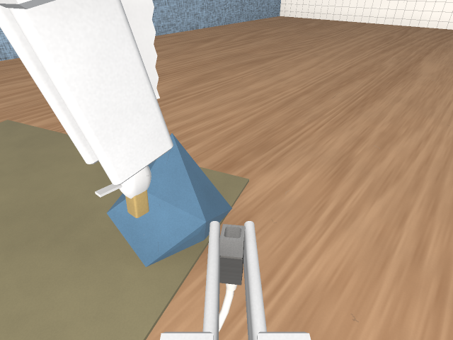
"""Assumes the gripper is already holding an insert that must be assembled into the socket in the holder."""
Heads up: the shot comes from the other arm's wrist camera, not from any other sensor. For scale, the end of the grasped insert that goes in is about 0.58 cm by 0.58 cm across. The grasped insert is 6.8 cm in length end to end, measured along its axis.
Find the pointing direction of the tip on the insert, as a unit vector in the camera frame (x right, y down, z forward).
[-0.05, 0.87, 0.50]

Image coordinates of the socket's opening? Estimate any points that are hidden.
(232, 232)

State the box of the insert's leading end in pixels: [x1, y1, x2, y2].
[126, 204, 150, 219]

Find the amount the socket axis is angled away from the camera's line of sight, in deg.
50

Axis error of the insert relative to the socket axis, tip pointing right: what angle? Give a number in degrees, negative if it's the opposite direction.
-2

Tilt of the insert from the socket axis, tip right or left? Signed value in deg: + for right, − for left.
-2

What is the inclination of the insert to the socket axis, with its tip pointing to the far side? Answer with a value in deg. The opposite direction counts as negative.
3

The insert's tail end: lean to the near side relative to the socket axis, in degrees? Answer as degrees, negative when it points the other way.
3

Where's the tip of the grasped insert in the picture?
(138, 211)

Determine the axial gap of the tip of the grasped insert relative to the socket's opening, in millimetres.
11

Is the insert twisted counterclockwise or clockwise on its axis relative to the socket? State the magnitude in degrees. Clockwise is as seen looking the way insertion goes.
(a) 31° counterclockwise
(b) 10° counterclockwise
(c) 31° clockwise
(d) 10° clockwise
c

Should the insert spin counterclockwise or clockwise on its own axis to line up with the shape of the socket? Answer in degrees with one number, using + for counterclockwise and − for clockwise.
31

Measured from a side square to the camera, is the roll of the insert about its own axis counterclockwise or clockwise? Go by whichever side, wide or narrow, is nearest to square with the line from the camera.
counterclockwise

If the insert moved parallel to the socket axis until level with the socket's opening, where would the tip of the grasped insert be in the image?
(142, 236)

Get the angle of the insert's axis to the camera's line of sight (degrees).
52
